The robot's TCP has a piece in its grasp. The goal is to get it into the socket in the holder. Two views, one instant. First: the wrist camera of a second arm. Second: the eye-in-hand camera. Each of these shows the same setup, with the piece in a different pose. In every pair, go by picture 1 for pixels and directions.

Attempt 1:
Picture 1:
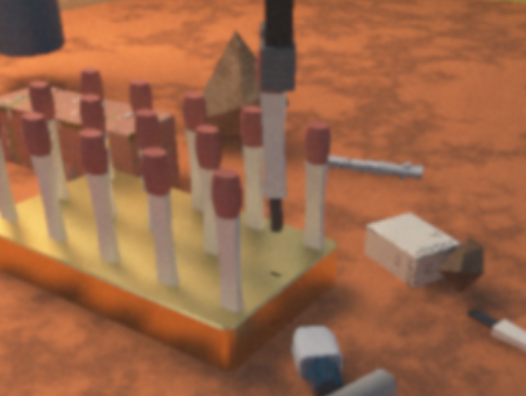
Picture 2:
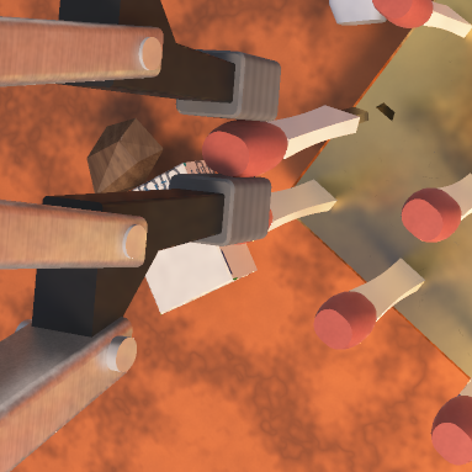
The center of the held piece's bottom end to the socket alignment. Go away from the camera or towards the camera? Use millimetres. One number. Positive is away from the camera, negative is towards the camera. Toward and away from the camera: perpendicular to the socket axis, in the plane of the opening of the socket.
-0.1

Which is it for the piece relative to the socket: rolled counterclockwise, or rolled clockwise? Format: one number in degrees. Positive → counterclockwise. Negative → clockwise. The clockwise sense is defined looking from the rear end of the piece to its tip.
+22

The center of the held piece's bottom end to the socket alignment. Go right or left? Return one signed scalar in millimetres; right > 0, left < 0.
-0.1
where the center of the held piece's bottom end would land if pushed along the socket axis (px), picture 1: [276, 274]

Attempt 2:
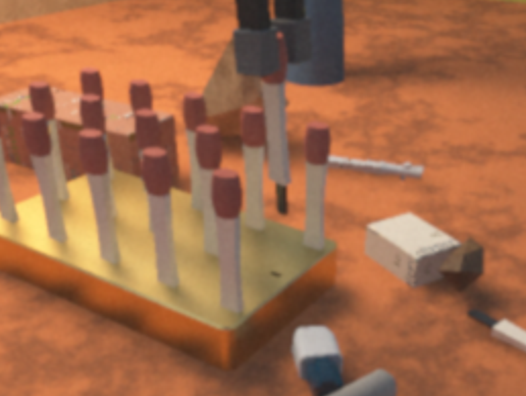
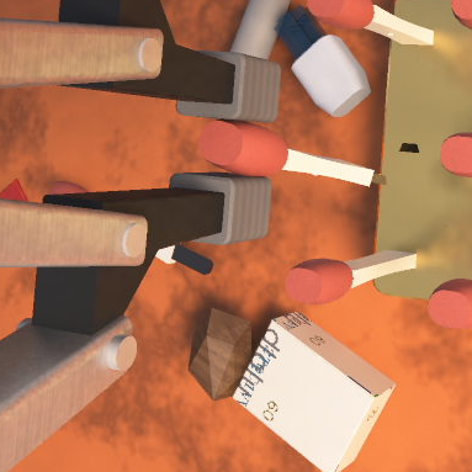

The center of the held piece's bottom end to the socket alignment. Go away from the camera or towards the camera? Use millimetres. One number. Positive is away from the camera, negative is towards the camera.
-8.1

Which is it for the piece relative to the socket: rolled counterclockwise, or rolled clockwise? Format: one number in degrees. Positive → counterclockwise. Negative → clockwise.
-11

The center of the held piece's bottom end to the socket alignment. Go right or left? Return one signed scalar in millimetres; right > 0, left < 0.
-2.7
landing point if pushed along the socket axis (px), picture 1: [281, 264]
